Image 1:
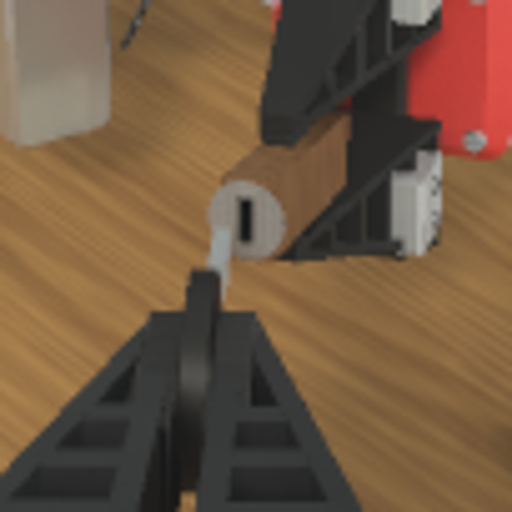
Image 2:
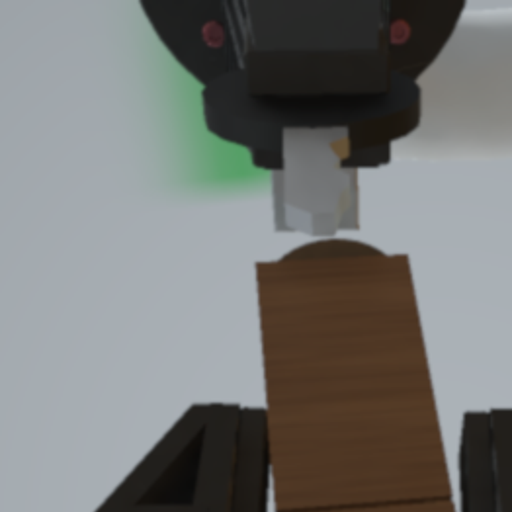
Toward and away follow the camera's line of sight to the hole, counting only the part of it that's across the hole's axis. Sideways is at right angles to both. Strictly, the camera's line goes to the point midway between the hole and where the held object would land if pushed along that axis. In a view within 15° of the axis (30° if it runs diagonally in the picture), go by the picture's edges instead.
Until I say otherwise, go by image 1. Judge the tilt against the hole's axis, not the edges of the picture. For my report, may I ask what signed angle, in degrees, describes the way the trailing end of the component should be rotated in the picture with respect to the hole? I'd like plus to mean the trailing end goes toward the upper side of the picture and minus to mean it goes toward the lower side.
+15.8°
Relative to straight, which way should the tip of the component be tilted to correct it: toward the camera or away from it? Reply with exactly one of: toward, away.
toward
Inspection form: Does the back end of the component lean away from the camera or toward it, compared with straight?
The back end leans 11.6° toward the camera.
